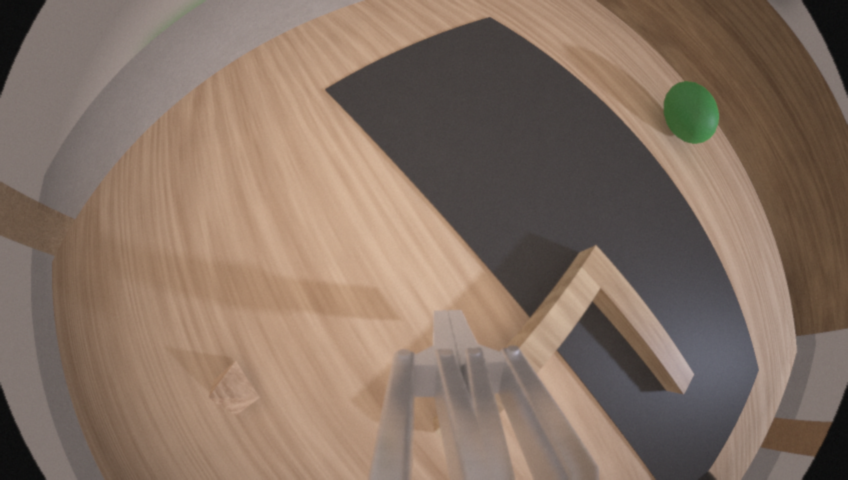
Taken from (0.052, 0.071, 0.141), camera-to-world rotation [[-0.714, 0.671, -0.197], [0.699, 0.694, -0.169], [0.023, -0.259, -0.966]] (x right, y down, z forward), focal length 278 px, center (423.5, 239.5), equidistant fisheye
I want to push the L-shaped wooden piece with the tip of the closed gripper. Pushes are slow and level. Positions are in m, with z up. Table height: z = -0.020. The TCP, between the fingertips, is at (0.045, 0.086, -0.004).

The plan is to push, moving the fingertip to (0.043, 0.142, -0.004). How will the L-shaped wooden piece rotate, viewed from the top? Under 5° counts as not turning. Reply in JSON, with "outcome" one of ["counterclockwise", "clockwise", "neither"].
{"outcome": "counterclockwise"}
